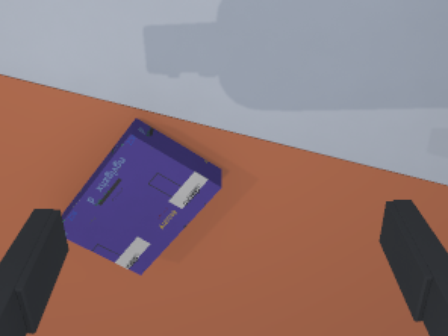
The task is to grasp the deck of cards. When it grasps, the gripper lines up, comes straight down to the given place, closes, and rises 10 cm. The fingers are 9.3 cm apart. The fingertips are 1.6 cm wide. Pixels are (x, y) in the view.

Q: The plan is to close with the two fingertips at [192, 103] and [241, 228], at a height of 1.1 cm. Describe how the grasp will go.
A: It slips out as the fingers close.
